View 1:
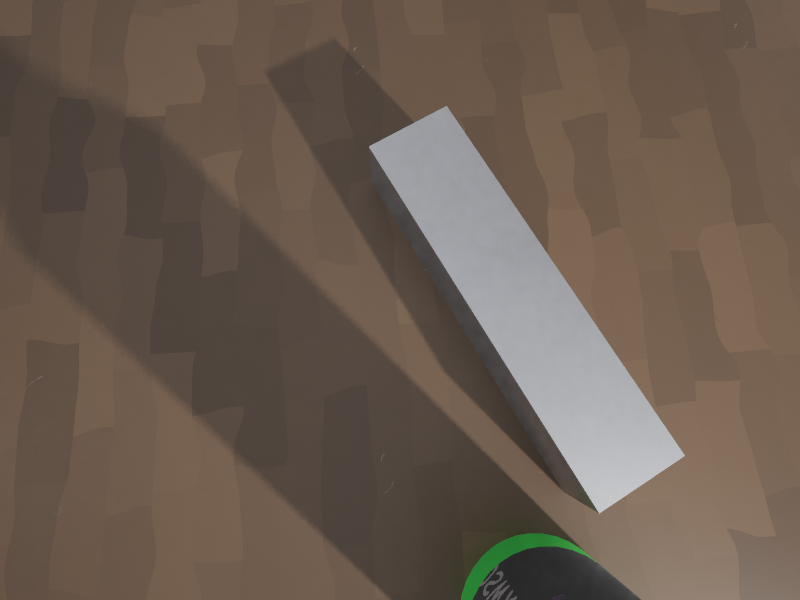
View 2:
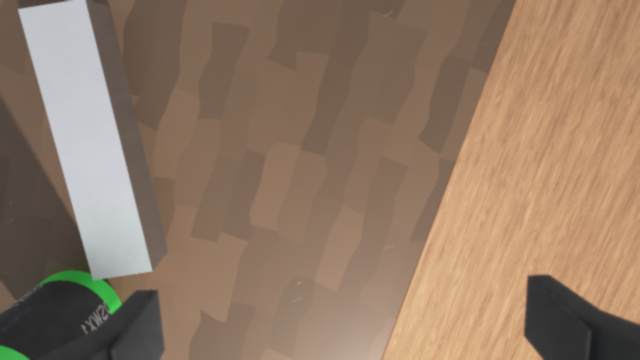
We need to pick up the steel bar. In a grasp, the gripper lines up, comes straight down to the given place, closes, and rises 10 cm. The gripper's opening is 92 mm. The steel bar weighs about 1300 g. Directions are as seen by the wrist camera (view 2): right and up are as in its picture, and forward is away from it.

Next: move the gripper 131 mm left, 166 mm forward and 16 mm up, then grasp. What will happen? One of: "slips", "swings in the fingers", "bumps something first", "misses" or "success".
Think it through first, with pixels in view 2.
Open fingertips: (36, 211) and (188, 205)
Their height above the table: 12 mm
Way in: clear.
The fingers overlap it by 19 mm from their tips.
Width at the pads: 36 mm
Once gripped, the pads press on it about 5° from head-on.
Weight: about 1300 g
Center of mass: (101, 144), 40 mm horizontally from the middle of where it's gripped
That's more twist than the pads can resist.
Answer: swings in the fingers

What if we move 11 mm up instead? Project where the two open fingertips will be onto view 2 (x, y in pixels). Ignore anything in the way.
(161, 278) and (525, 264)

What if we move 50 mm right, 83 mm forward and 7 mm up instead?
(344, 245) and (558, 237)
